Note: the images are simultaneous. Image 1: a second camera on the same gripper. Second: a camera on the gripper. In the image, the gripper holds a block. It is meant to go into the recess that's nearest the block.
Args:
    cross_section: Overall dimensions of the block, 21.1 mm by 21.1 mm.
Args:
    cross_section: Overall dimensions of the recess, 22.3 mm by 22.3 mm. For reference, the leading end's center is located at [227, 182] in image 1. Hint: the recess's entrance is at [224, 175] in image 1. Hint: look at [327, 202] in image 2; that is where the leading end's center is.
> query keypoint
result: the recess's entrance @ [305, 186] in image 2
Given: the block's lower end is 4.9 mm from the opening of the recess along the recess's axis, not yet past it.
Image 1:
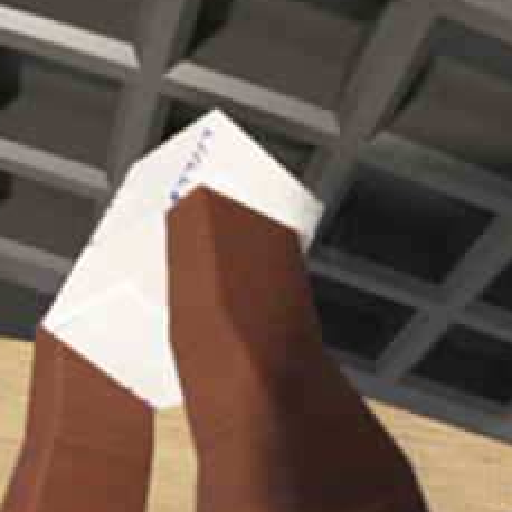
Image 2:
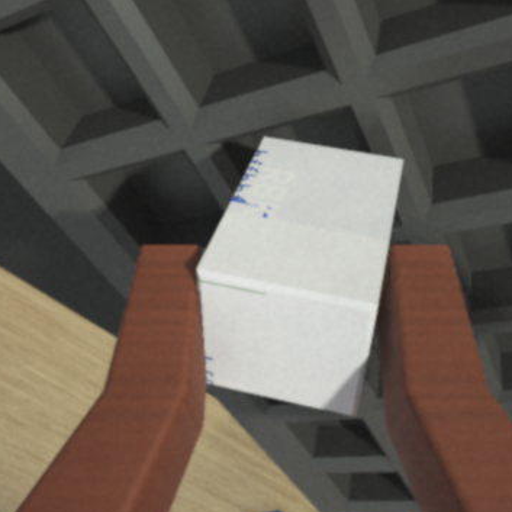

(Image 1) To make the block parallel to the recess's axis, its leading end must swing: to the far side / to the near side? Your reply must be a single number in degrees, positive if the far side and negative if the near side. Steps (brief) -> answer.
If it were straight, the block would be seen about 51° from end-on
It's seen about 51° from end-on
Its back end leans 51 - 51 = 0°
Answer: 0
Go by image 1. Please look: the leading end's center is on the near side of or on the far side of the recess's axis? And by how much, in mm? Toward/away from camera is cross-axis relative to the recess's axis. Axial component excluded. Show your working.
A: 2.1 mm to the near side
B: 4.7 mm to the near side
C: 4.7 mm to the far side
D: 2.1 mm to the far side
Image 1: leading end at [227, 182], recess at [224, 175]
Image 2: leading end at [327, 202], recess at [305, 186]
Let g be the gap along the axis, d the offset away from image 1's camera, and s the offset to the right in image 1
s ≈ 0.6 mm
In image 1 it looks 0.8 mm out along the axis: 0.77 g + 0.64 d = 0.8
In image 2 it looks 4.1 mm across the axis (right is positive): -0.8 d + 0.6 s = 4.1
Solving: g = 4.9 mm, d = -4.7 mm
Answer: B
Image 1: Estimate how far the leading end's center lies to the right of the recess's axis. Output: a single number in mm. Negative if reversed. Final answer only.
0.6
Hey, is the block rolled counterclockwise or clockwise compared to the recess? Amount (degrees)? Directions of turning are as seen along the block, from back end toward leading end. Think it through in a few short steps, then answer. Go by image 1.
Across its leading end, its midline runs from [176, 138] to [274, 223]
Matched to the recess, that would run from [165, 154] to [289, 210]
So it's rolled about 26° clockwise
Answer: clockwise, 26°
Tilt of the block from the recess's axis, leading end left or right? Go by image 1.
right
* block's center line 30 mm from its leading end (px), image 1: [147, 345]
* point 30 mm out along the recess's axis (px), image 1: [176, 340]
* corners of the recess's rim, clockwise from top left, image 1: [169, 105], [315, 155], [273, 237], [143, 194]
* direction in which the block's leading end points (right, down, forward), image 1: [0.39, -0.78, 0.48]
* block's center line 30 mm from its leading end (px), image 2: [283, 340]
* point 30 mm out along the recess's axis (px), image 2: [270, 331]
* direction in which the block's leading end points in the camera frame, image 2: [0.23, -0.61, 0.75]
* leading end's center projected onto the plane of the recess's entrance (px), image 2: [331, 181]
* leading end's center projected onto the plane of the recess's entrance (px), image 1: [234, 157]
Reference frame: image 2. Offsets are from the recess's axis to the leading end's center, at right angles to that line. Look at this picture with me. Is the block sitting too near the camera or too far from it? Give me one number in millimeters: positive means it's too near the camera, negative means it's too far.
+2.2 mm
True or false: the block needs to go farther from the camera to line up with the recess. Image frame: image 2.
True
